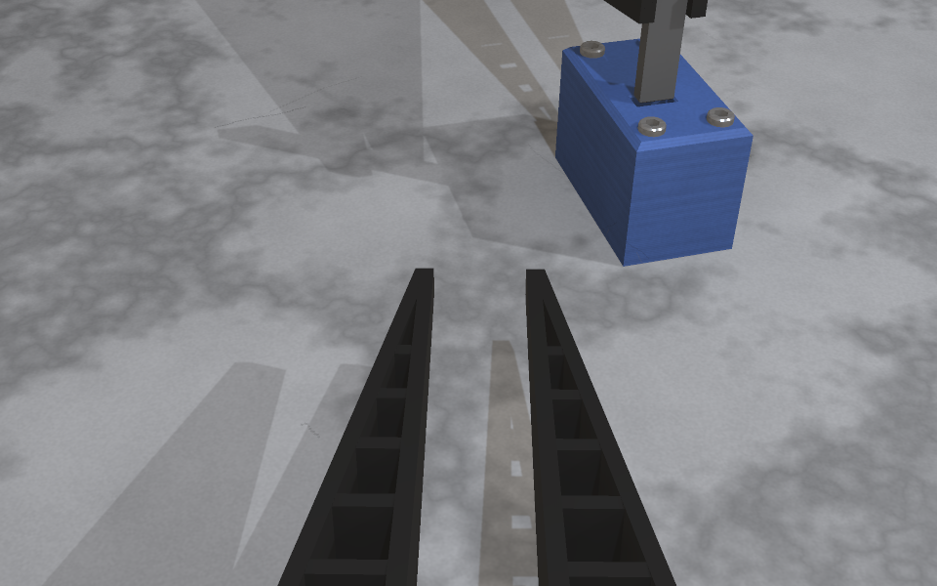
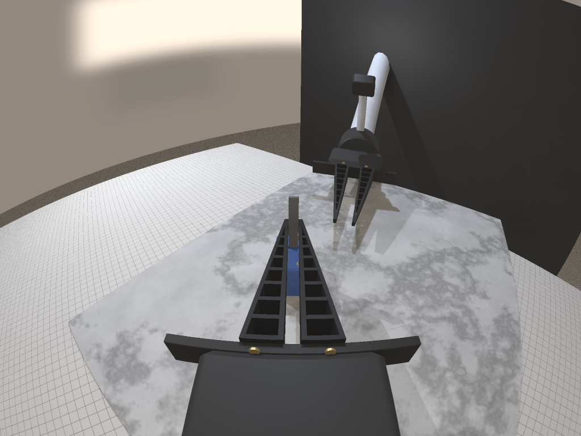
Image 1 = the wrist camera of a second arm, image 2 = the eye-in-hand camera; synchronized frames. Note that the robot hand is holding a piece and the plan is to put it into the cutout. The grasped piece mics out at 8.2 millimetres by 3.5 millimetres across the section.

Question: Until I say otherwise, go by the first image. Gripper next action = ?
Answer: It's lined up and straight, so guide it straight in.
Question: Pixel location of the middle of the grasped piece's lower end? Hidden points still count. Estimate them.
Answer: (653, 98)
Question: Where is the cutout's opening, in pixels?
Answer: (653, 98)
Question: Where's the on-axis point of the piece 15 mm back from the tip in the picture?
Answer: (661, 36)
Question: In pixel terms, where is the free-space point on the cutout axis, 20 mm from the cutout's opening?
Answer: (663, 15)
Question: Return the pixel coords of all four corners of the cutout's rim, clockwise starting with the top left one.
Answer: (630, 96), (668, 91), (676, 100), (637, 106)
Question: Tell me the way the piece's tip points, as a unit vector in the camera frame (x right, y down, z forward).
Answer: [-0.02, 0.78, 0.62]
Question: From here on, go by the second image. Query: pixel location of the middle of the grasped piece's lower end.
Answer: (293, 246)
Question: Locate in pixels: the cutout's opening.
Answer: (293, 246)
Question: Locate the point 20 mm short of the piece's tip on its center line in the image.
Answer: (293, 227)
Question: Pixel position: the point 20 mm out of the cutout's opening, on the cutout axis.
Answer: (293, 228)
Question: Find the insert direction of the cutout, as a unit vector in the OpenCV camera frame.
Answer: [0.00, 0.85, 0.53]
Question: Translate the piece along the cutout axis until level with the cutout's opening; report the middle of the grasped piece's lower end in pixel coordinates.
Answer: (293, 246)
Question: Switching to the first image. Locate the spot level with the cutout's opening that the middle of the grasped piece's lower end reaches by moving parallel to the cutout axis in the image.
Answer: (653, 99)
